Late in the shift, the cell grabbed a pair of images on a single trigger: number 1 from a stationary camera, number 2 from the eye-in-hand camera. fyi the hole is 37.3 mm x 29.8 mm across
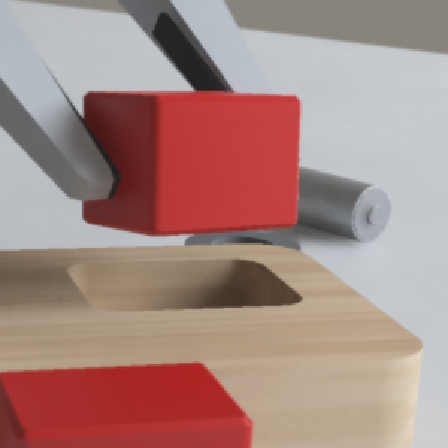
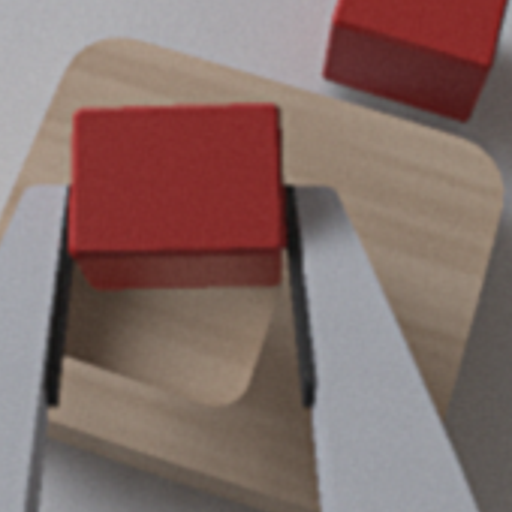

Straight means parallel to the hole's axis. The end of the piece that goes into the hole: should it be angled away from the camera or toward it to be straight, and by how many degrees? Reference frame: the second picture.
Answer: Toward the camera, 7°

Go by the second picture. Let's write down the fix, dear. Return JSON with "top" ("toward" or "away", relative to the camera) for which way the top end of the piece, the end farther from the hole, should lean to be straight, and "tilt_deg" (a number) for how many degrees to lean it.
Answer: {"top": "away", "tilt_deg": 7}

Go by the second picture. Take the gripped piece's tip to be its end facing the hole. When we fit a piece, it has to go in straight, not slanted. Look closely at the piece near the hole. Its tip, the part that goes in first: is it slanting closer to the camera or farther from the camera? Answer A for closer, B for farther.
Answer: B

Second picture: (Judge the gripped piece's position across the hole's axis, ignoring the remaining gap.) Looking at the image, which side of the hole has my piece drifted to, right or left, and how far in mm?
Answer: Right, 5.1 mm

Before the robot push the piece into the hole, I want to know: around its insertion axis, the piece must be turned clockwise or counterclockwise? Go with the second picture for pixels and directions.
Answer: Clockwise

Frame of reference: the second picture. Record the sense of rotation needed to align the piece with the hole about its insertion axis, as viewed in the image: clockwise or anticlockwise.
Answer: clockwise

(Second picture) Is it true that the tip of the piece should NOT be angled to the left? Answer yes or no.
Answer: no

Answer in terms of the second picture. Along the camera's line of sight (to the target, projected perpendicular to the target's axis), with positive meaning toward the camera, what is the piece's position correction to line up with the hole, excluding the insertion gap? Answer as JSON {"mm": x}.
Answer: {"mm": 7.4}
